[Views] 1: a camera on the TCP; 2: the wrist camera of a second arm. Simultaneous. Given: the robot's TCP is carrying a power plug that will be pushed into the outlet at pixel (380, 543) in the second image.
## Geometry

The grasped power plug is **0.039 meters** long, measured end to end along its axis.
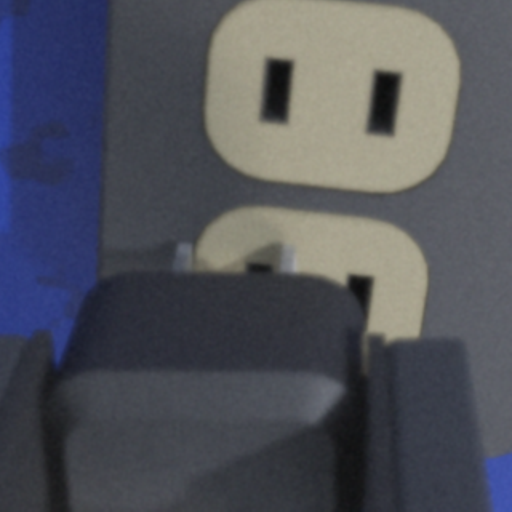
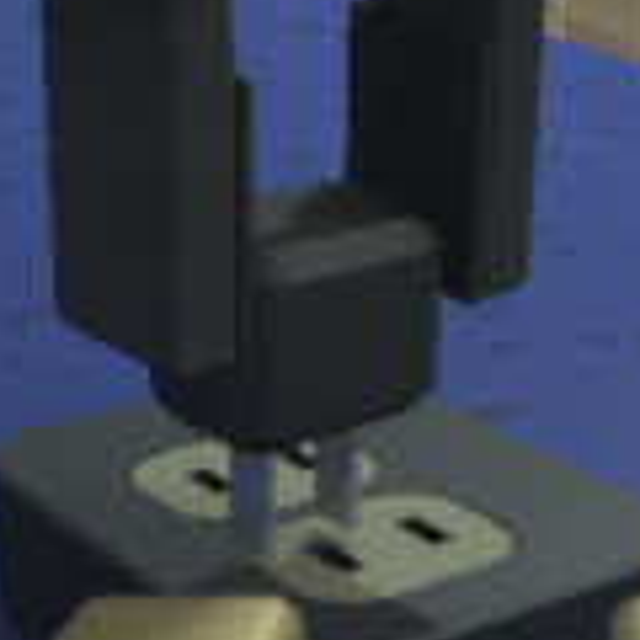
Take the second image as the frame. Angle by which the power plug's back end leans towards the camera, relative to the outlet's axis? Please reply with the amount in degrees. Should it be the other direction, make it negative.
1

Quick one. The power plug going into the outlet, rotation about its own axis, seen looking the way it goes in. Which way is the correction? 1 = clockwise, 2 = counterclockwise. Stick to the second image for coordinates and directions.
1

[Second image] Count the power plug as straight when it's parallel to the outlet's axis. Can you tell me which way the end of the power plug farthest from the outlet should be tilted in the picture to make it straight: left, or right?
Left

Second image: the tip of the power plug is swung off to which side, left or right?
left

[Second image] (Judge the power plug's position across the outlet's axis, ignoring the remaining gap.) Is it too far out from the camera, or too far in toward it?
Too far in toward the camera, 1.1 mm.

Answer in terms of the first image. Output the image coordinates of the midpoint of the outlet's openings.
(306, 297)

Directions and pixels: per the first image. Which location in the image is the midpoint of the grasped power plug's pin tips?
(238, 264)

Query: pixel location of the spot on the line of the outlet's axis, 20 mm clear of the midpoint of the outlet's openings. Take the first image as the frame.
(296, 393)

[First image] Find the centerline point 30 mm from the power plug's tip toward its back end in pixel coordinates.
(211, 425)

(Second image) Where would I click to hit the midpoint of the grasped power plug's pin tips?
(294, 537)

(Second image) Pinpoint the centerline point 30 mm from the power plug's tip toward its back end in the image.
(297, 289)

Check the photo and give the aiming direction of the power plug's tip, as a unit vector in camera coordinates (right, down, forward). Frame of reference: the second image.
[-0.06, 0.87, 0.48]

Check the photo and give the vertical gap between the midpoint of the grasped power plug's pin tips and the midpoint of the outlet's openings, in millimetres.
1.6 mm

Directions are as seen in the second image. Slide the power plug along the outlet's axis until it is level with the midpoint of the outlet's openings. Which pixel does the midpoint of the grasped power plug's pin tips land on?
(295, 549)

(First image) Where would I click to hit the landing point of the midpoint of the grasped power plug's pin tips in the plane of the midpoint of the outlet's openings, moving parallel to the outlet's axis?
(239, 258)

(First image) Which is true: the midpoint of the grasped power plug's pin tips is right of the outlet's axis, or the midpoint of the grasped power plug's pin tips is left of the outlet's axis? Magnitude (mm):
Left, 9.1 mm

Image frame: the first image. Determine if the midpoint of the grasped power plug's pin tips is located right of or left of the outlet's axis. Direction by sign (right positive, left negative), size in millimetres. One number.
-9.1
